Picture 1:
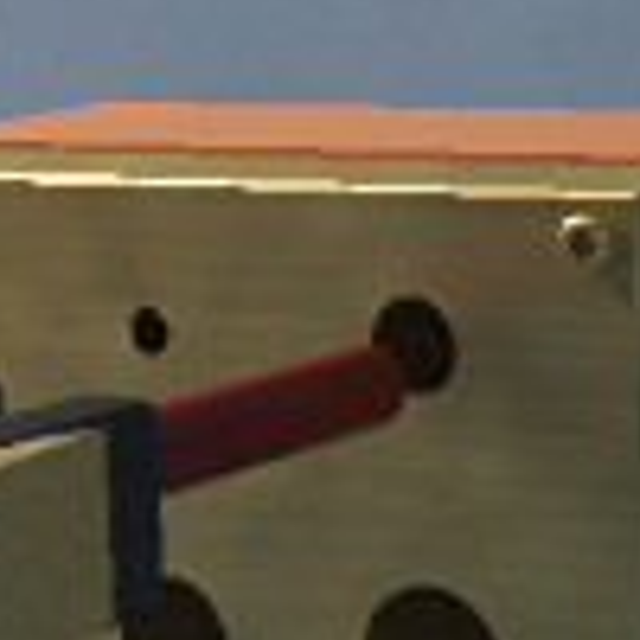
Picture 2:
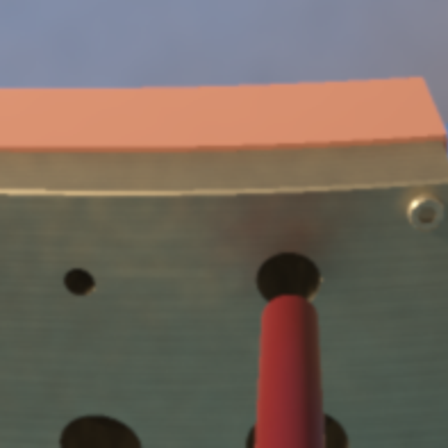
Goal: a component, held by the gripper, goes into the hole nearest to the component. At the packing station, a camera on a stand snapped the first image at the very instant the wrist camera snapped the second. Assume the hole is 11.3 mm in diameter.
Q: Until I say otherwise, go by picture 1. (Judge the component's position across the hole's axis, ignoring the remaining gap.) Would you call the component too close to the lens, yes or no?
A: No
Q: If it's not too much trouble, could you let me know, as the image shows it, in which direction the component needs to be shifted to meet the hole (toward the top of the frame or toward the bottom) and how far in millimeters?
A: Toward the top of the frame, 2.7 mm
